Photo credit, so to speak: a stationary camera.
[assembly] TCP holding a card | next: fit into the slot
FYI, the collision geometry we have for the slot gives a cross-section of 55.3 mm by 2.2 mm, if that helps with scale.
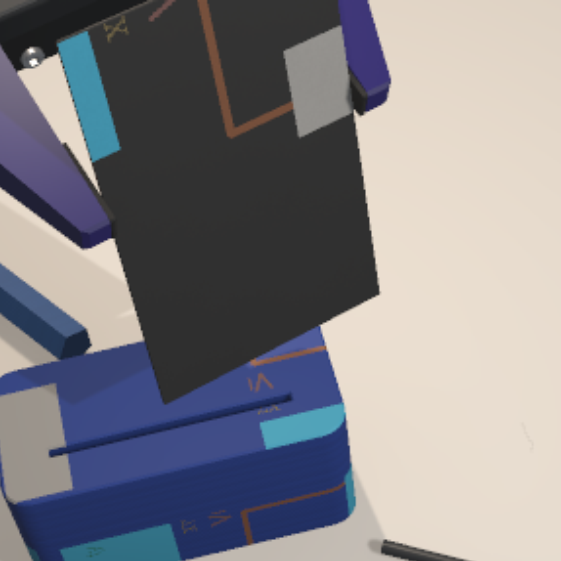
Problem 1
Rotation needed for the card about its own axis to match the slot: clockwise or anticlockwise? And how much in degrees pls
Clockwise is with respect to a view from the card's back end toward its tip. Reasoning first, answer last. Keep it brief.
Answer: Across its tip, its midline runs from (169, 401) to (373, 296)
Matched to the slot, that would run from (157, 377) to (389, 319)
So it's rolled about 19° anticlockwise
So: 19° clockwise

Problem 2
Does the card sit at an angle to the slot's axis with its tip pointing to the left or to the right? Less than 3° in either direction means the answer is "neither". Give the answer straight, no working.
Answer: neither

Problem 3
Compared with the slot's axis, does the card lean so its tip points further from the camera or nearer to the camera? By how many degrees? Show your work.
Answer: Tip at (274, 348)
50 mm back along its center line: (231, 154)
If it were straight, that would be at (245, 176)
The difference has a component of 26.3 px further from the camera
At about 3.66 px/mm, that's 26.3 / 3.66 = 7.2 mm
Its back end leans asin(7.2 / 50) = 8° that way, so its tip points nearer to the camera
So: 8° nearer

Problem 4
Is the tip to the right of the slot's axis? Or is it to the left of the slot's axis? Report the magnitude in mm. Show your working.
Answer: Tip at (274, 348), slot at (170, 424)
Gap along the axis ≈ 18.6 mm
Pushed straight in, it lands at (283, 401)
Its miss has a component of 115.3 px to the right
Scale that way ≈ 4.48 px/mm
Offset = 115.3 / 4.48 = 25.7 mm
So: 25.7 mm right

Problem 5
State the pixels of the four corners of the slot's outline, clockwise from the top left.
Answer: (48, 448), (288, 392), (290, 399), (50, 456)

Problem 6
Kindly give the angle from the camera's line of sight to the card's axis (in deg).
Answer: 49

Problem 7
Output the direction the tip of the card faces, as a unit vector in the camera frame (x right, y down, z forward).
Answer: [0.14, 0.68, 0.72]
